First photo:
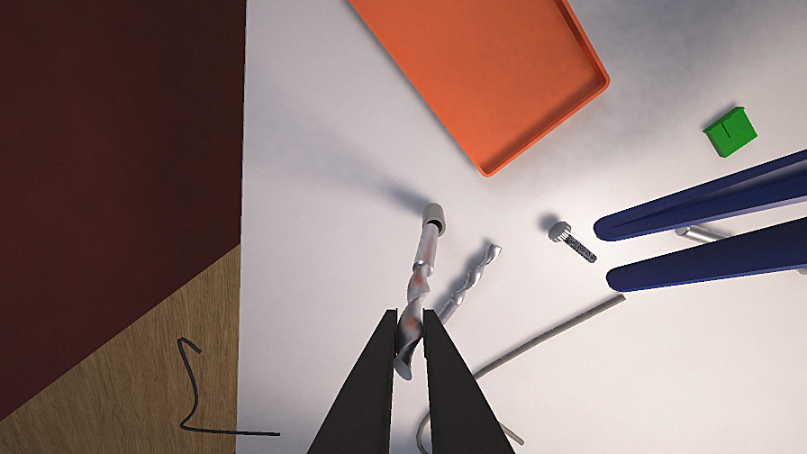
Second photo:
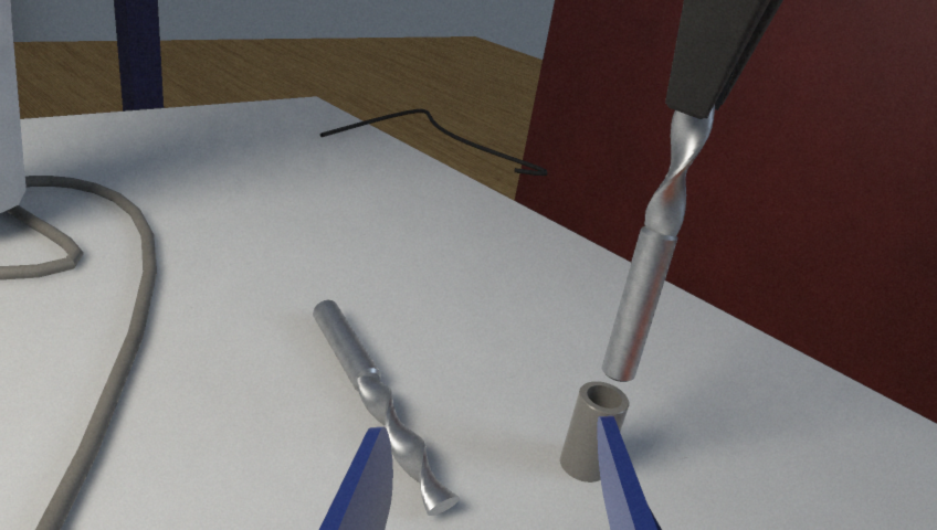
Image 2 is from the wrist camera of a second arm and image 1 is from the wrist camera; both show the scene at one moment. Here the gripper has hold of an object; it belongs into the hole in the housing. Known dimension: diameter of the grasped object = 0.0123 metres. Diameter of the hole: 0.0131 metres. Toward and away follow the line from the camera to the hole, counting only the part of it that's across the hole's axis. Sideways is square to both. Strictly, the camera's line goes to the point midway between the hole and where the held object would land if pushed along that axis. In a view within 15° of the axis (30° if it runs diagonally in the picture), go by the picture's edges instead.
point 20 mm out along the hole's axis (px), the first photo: (434, 237)
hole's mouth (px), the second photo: (604, 396)
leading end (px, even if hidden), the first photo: (430, 230)
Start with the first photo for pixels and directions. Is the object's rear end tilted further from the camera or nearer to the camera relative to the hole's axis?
further
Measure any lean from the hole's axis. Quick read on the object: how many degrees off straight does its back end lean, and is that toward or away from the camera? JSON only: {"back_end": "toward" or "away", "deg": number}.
{"back_end": "away", "deg": 2}
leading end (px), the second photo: (617, 374)
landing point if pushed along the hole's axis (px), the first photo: (430, 225)
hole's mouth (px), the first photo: (434, 227)
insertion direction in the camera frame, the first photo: [0.06, -0.39, 0.92]
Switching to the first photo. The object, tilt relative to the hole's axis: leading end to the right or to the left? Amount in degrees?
right, 5 degrees
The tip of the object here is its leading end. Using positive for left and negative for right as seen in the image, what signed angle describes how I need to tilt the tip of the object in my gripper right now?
5°
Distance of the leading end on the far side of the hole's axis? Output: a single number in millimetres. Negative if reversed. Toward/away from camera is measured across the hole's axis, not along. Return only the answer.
-1.7
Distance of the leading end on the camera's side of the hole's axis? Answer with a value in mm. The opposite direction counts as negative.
+1.7
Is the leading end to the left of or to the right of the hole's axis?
left
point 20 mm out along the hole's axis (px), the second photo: (618, 352)
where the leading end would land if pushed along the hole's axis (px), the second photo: (610, 395)
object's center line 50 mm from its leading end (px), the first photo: (423, 264)
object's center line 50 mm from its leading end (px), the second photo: (654, 248)
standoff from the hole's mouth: 9.5 mm
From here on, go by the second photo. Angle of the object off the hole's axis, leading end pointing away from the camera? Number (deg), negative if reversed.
-6
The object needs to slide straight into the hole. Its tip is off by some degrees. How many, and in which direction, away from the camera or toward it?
6 degrees, toward the camera.
